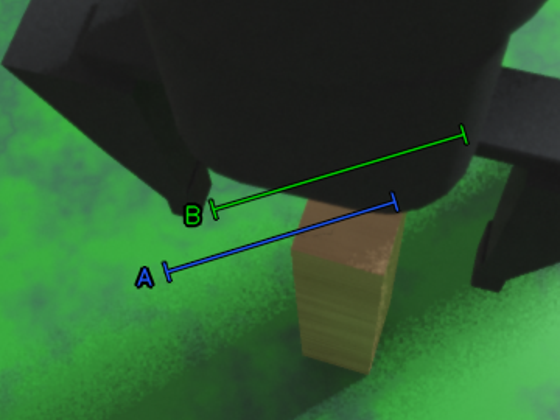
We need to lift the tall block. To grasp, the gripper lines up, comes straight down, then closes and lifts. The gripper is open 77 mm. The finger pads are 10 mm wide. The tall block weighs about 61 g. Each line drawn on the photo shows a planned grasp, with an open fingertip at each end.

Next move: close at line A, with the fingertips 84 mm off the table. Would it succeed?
No.
